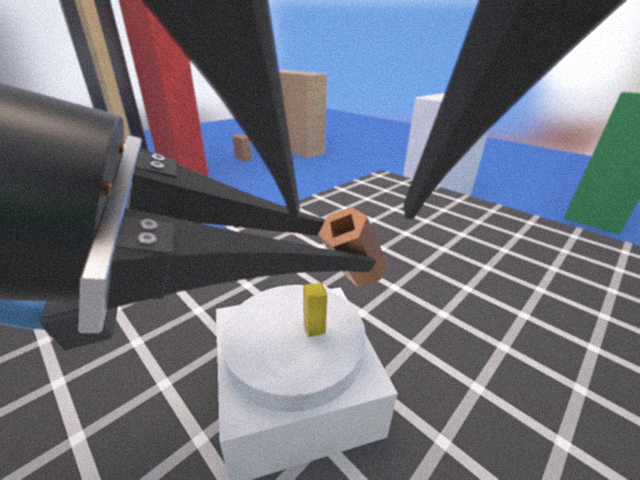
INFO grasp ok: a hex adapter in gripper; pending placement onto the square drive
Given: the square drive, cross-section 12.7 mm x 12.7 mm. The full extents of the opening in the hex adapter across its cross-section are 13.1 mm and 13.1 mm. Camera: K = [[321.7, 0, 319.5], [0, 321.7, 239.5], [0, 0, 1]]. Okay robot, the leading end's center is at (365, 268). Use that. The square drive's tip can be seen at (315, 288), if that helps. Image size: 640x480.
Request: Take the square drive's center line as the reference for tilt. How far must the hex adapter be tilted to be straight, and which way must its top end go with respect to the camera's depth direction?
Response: 19.7 degrees, top end away from the camera
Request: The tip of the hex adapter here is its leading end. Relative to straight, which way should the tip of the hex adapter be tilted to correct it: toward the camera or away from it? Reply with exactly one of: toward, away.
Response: toward
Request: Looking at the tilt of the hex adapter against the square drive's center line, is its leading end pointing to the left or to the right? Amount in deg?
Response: Right, 23.1°
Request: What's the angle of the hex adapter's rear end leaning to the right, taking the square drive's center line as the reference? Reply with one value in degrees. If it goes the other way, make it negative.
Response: -23.1
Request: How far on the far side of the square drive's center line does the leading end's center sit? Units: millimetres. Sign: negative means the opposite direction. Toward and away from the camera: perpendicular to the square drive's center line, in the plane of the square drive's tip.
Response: 14.0
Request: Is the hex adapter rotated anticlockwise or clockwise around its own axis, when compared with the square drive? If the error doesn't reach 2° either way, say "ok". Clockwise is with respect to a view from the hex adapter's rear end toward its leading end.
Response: Clockwise
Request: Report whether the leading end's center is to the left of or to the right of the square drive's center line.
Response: Right
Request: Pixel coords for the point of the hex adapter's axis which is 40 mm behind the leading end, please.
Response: (343, 227)
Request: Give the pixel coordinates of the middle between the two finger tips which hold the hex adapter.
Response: (362, 248)
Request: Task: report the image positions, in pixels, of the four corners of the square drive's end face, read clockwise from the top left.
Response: (304, 284), (321, 282), (326, 292), (308, 295)
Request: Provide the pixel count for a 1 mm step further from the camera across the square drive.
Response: 1.1
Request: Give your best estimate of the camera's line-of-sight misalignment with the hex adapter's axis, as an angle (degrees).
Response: 38.7°
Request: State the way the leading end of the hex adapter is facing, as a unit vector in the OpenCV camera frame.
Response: [0.40, 0.61, 0.68]
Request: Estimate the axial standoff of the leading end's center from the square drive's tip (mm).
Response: 8.3 mm
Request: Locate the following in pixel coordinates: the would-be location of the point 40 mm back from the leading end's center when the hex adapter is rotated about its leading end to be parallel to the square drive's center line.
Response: (372, 211)
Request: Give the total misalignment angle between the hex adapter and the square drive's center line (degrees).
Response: 30.0°
